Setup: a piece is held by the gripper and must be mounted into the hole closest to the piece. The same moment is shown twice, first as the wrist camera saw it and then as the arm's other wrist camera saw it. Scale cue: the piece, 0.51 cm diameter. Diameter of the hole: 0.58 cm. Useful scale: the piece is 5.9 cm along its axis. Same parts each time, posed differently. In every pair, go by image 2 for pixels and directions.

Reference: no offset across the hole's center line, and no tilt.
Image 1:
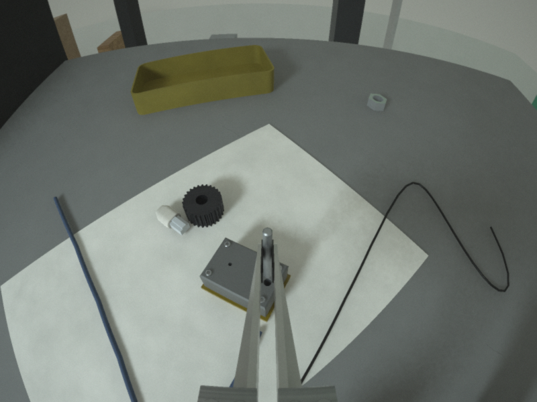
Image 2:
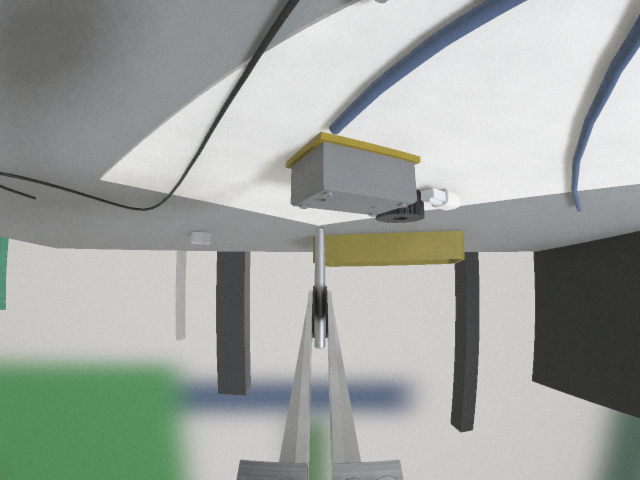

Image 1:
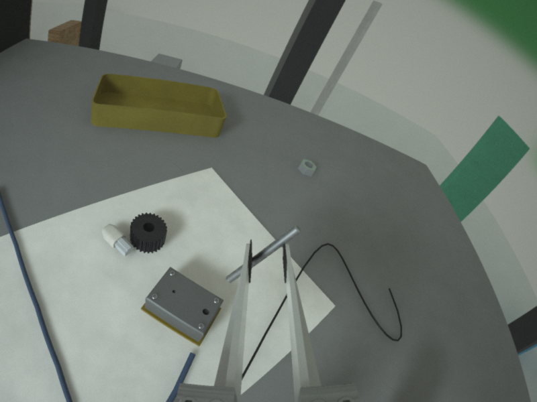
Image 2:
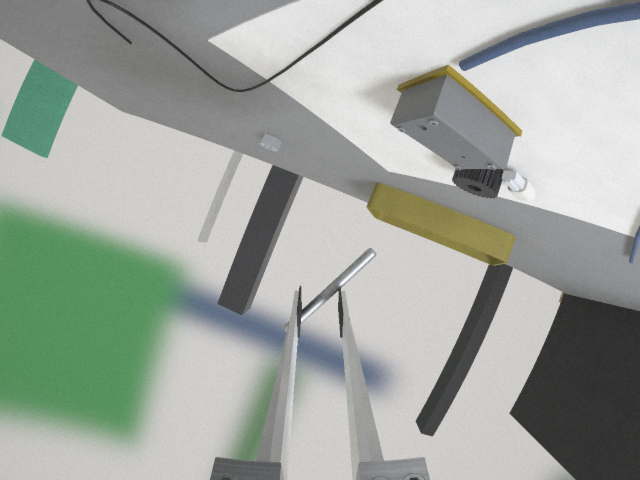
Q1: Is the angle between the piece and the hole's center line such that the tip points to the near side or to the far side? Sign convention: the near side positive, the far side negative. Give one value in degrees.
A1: 5.8

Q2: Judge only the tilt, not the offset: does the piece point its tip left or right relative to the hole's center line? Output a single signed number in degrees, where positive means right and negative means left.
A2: 24.4

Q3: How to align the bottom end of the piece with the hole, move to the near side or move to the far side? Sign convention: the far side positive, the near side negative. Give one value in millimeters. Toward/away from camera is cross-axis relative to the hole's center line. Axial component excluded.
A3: 4
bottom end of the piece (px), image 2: (373, 250)
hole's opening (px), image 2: (421, 127)
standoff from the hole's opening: 67 mm
